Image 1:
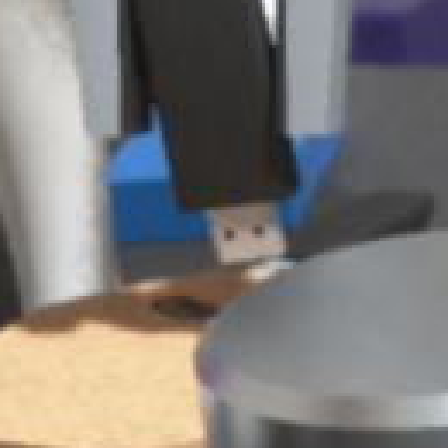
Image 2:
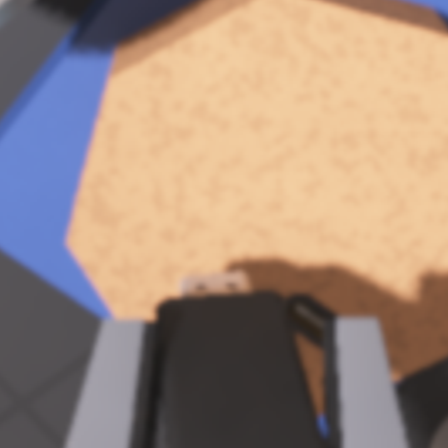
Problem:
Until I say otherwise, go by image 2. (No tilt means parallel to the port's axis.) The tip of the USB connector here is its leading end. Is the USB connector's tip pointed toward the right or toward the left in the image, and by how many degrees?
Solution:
Toward the left, 4°

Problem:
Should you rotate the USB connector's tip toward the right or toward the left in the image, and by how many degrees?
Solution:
Toward the right, 4°

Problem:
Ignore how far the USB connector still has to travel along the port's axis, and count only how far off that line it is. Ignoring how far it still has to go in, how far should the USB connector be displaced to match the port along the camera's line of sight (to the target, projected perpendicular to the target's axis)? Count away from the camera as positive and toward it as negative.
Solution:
+13 mm

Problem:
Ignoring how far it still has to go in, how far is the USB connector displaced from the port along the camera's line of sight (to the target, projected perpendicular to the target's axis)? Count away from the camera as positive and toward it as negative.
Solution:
-13 mm

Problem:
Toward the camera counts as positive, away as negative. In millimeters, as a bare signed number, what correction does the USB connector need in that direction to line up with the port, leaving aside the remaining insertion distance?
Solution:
-13

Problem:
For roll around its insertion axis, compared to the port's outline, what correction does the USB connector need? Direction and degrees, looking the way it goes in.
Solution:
Clockwise 40°

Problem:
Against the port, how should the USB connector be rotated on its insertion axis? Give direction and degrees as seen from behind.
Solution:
Clockwise 40°

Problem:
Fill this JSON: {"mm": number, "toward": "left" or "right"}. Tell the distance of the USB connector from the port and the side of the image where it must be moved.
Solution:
{"mm": 12, "toward": "right"}

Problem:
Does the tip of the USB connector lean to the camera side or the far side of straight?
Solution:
It leans to the camera side, by 4°.

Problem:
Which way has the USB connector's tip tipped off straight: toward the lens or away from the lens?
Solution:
Toward the lens, by 4°.

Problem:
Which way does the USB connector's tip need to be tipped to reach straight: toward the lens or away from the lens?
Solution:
Away from the lens, by 4°.
